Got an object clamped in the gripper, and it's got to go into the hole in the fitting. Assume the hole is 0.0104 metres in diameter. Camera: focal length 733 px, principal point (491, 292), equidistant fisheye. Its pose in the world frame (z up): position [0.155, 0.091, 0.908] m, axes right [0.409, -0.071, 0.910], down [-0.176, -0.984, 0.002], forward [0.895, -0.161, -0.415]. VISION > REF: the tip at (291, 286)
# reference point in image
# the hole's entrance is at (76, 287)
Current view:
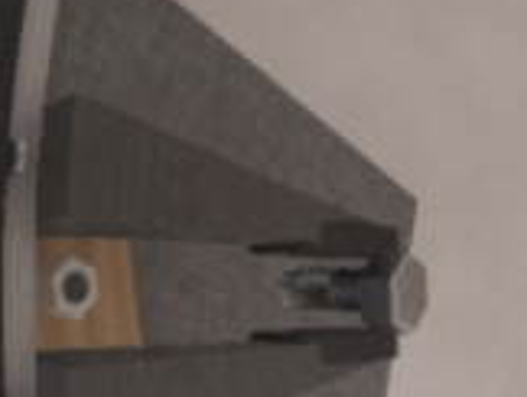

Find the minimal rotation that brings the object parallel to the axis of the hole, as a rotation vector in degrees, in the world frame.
[-4, -4, 0]
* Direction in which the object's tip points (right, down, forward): [-0.94, -0.05, 0.35]
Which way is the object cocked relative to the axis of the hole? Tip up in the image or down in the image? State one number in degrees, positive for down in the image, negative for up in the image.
-3
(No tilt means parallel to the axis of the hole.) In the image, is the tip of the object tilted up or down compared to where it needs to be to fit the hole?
up
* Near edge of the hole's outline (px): (62, 287)
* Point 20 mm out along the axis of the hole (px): (112, 287)
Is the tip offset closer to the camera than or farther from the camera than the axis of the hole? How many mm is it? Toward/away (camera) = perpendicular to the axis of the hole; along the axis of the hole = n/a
0 mm
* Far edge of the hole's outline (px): (89, 287)
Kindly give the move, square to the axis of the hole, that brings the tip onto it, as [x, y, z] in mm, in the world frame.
[0.0, 0.0, 0.0]
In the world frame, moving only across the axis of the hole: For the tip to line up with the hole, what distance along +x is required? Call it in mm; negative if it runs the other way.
0
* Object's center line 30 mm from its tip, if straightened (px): (403, 286)
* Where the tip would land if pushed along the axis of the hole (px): (76, 287)
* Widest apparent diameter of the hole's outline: 34 px
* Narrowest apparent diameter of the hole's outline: 27 px
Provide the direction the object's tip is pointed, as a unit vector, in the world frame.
[-0.06, 0.06, -1.00]
